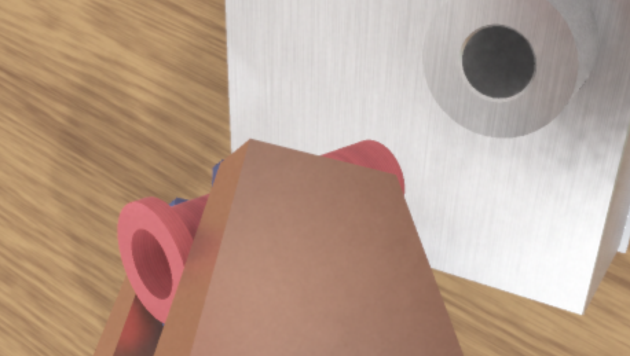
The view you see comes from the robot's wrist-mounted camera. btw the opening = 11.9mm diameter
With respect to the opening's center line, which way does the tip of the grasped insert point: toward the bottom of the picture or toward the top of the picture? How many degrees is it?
Down, 2 degrees
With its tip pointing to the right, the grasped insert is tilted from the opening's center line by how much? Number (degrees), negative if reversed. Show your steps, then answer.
Tip at (375, 179)
30 mm back along its center line: (175, 255)
If it were straight, that would be at (244, 303)
The difference has a component of 83.8 px to the left
At about 8.46 px/mm, that's 83.8 / 8.46 = 9.9 mm
Its back end leans asin(9.9 / 30) = 19° that way, so its tip points to the right
So: 19
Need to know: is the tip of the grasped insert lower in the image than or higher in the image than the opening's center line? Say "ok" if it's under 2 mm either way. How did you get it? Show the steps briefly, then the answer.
Tip at (375, 179), opening at (496, 64)
Gap along the axis ≈ 44.1 mm
Pushed straight in, it lands at (496, 63)
Its miss has a component of 1.0 px toward the top of the picture
Scale that way ≈ 6.06 px/mm
Offset = 1.0 / 6.06 = 0.2 mm
So: ok
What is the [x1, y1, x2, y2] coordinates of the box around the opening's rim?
[460, 27, 533, 99]
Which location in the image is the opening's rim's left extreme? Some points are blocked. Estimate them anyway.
(461, 56)
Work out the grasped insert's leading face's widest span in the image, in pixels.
81 px
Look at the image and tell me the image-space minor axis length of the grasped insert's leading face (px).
54 px
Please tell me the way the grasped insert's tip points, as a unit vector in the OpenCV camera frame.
[0.78, -0.33, 0.52]
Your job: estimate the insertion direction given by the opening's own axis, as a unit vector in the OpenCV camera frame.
[0.54, -0.50, 0.68]
